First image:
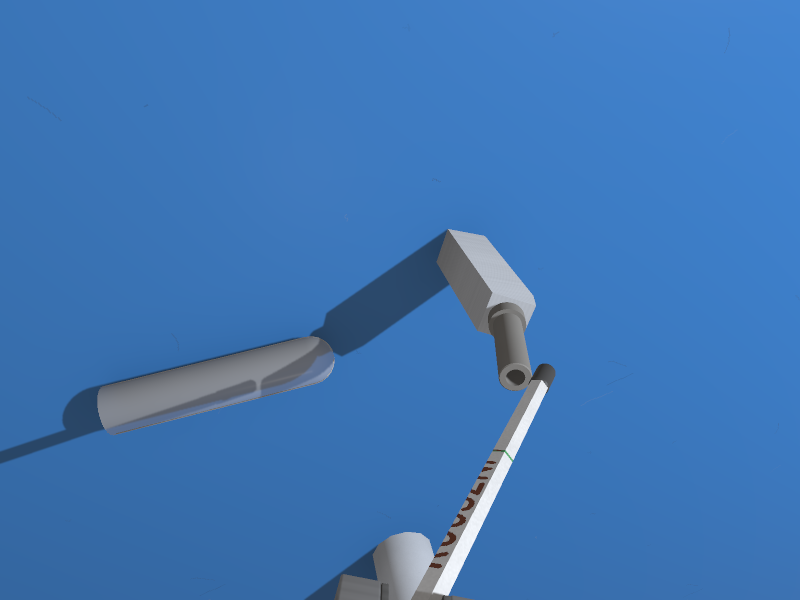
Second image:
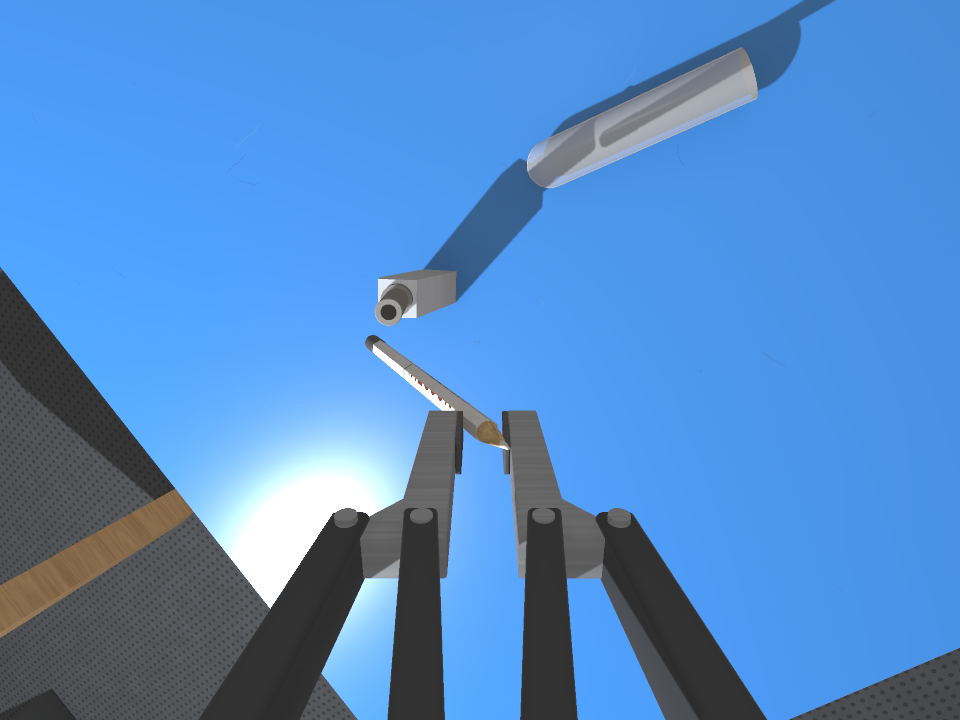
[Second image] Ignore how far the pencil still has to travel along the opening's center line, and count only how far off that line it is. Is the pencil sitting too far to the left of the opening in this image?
Yes
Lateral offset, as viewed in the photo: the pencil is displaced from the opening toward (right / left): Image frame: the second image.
Left
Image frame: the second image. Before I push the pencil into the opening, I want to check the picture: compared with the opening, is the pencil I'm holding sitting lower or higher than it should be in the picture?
lower
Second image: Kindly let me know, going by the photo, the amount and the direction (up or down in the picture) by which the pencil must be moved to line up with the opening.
Up, 12 mm
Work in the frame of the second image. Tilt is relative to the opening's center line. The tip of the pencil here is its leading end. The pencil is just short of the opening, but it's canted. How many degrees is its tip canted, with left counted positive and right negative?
+21°
